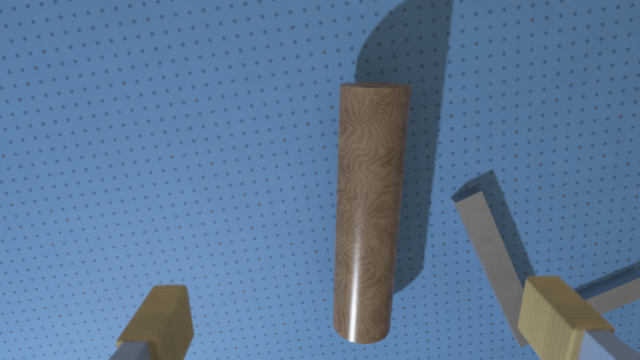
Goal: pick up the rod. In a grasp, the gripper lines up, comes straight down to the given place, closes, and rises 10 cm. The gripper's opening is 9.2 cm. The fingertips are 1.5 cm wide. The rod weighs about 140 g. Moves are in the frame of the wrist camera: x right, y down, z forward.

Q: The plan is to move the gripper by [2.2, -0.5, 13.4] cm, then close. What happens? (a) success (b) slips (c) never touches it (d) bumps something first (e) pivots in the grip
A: b

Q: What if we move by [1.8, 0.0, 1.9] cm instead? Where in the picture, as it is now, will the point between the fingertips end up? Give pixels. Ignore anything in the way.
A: [406, 287]

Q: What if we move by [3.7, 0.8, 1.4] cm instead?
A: [468, 317]

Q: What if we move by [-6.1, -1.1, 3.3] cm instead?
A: [180, 247]

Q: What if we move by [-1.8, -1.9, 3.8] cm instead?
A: [299, 223]

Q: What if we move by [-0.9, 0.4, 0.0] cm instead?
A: [325, 319]

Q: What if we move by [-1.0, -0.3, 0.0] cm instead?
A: [319, 294]

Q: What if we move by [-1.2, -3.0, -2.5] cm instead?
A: [313, 204]
